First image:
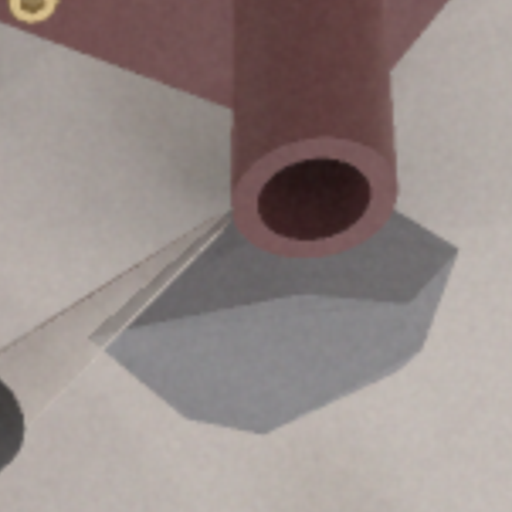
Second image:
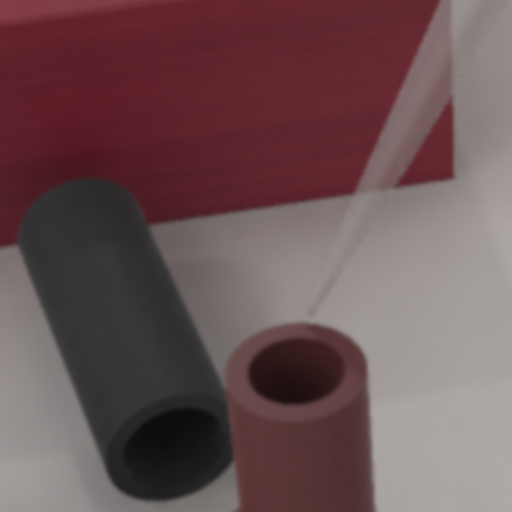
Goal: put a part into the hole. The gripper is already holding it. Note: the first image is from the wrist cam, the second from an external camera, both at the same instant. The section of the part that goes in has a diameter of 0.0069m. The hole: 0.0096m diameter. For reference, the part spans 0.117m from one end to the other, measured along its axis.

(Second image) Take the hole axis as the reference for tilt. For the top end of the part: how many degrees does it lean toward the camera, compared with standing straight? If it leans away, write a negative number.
-14.8°
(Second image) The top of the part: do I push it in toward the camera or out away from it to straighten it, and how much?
In toward the camera, 14.8 degrees
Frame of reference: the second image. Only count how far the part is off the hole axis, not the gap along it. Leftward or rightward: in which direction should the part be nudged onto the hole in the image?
Leftward
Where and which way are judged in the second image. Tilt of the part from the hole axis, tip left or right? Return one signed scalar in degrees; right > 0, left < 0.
-29.4
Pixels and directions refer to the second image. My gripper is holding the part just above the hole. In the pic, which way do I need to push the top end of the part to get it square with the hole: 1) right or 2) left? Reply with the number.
2
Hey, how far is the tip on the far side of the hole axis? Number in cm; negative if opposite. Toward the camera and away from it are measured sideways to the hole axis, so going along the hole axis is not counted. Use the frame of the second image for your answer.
0.78
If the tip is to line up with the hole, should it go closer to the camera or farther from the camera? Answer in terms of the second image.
Closer
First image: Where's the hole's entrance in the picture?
(313, 200)
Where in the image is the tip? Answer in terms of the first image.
(221, 220)
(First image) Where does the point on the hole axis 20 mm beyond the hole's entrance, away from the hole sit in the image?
(318, 362)
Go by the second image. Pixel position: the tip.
(308, 313)
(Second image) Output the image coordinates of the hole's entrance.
(296, 370)
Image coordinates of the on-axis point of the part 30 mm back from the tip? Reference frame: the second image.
(443, 57)
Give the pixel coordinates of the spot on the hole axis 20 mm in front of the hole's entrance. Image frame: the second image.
(283, 212)
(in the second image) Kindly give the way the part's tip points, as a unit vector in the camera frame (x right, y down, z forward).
[-0.43, 0.83, 0.36]
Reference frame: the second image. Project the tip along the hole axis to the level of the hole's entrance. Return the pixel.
(309, 316)
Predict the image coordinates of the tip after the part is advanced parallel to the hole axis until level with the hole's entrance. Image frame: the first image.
(221, 216)
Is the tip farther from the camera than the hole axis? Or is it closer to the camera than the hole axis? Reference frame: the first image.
Farther
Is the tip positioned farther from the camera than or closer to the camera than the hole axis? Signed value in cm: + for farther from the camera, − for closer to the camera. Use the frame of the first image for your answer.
0.09
